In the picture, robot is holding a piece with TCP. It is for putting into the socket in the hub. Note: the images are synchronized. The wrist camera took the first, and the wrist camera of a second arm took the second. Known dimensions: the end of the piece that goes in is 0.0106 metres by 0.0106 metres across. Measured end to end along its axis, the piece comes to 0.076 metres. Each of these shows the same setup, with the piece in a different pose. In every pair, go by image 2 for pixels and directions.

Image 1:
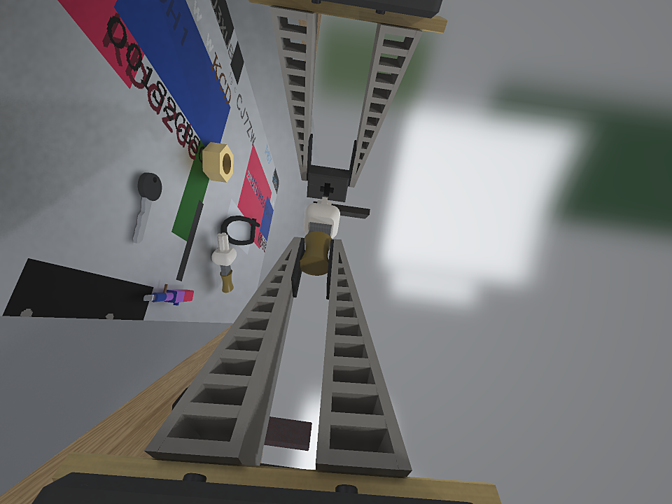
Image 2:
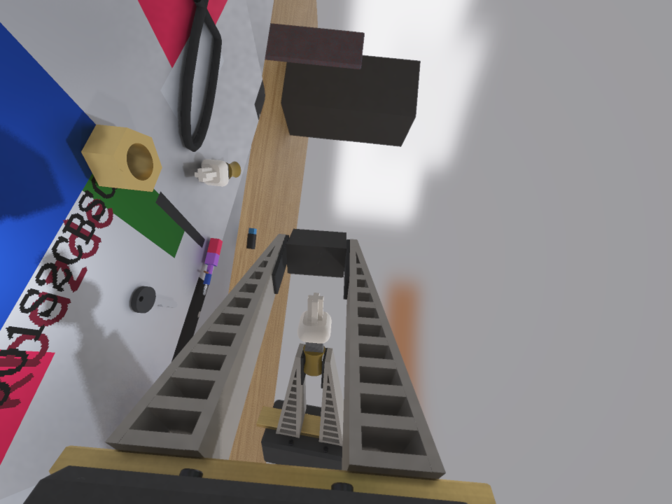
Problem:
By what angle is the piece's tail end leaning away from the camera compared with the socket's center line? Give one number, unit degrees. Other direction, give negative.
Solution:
0

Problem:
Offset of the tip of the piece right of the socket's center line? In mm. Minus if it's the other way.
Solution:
-0.1

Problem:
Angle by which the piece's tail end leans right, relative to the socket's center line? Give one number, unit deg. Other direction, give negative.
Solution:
0

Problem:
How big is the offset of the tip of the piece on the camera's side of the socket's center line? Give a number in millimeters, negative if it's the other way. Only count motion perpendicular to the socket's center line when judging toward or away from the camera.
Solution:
-0.3

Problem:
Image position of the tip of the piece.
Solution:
[315, 297]

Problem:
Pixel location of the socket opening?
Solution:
[316, 266]

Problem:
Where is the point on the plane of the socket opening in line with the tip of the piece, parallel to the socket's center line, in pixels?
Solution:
[316, 266]

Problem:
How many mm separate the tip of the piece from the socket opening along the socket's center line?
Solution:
24.9 mm

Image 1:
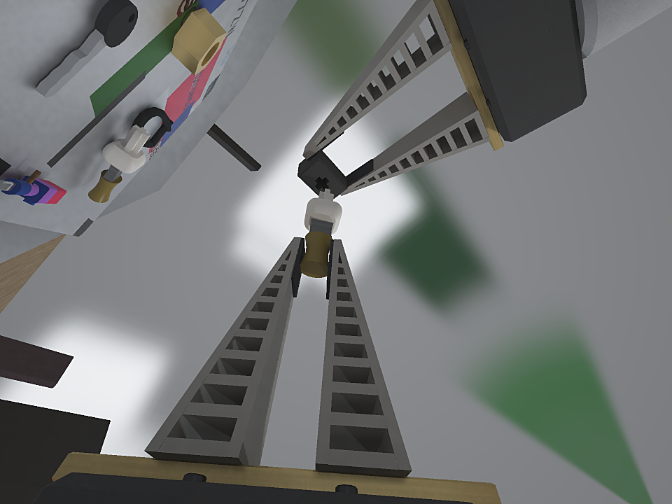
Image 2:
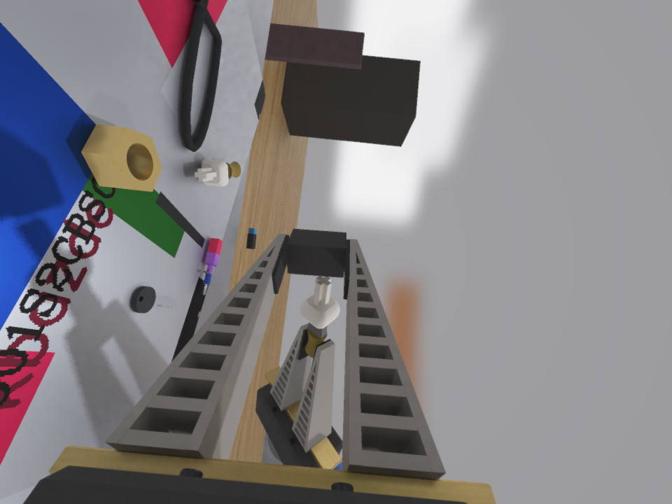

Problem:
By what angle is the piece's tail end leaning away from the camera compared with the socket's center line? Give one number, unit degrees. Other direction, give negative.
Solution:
5

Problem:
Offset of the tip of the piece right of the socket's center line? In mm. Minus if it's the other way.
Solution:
4.7

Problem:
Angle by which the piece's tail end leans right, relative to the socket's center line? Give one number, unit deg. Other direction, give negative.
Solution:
-3

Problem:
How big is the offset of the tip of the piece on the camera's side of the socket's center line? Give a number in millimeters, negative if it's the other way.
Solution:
0.4

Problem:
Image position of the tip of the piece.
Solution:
[323, 280]

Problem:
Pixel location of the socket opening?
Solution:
[316, 266]

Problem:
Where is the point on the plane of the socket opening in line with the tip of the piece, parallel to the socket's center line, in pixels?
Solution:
[324, 267]

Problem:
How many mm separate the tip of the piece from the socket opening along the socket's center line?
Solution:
10.1 mm

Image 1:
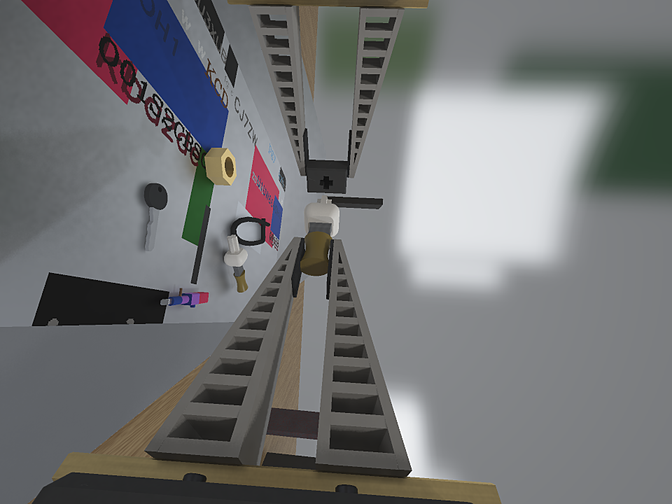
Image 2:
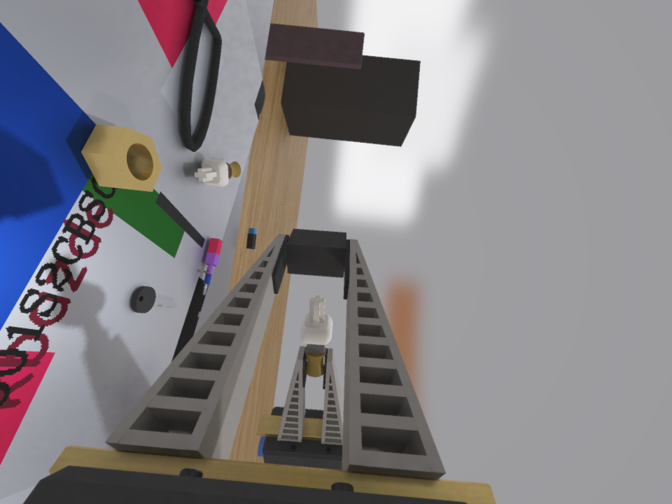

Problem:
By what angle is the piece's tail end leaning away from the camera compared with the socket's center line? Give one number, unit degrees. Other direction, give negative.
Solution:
0

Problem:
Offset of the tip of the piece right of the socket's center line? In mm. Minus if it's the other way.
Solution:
1.0

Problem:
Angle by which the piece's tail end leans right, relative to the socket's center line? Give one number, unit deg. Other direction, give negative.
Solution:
0

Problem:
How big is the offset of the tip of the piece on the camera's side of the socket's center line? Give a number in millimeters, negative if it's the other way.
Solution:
-2.2

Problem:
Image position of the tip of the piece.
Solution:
[317, 299]

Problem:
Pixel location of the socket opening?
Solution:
[316, 266]

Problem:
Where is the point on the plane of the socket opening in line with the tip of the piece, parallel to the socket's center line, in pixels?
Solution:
[318, 264]

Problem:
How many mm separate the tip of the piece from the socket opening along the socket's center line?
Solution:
28.7 mm

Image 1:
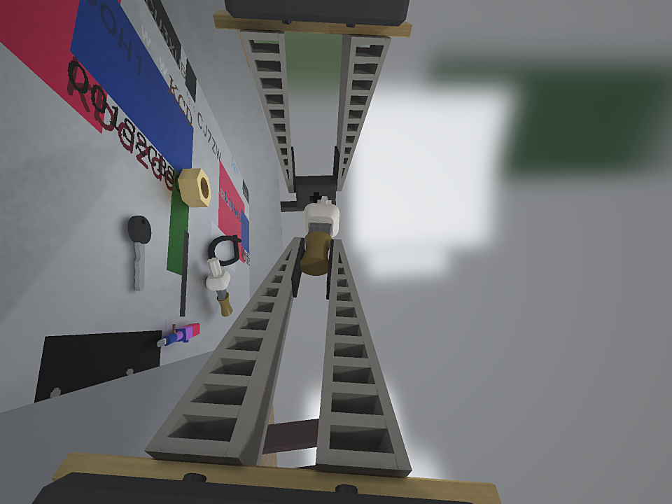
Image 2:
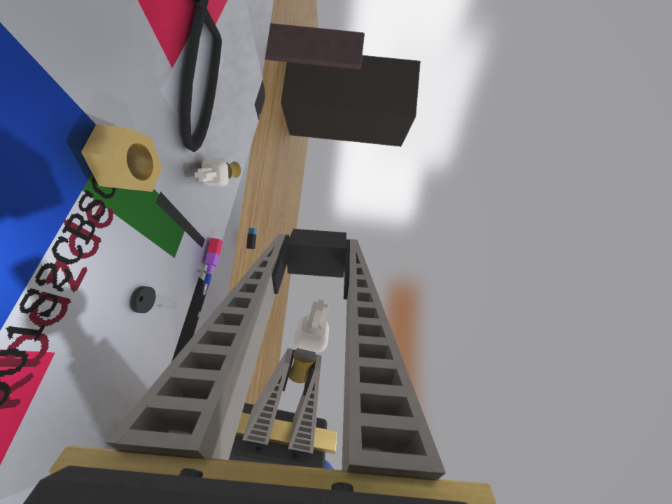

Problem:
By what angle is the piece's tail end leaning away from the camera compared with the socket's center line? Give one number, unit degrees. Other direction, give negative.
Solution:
1

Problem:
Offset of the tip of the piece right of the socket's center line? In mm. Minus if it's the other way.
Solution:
3.3

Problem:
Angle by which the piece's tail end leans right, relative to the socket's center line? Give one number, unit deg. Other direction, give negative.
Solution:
-12

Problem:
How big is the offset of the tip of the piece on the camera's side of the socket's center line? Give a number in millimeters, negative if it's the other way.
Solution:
8.6

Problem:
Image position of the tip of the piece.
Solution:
[320, 304]

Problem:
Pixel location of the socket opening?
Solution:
[316, 266]

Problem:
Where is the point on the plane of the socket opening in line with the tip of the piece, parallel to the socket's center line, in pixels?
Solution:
[321, 274]

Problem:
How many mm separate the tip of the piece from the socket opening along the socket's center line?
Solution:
23.9 mm
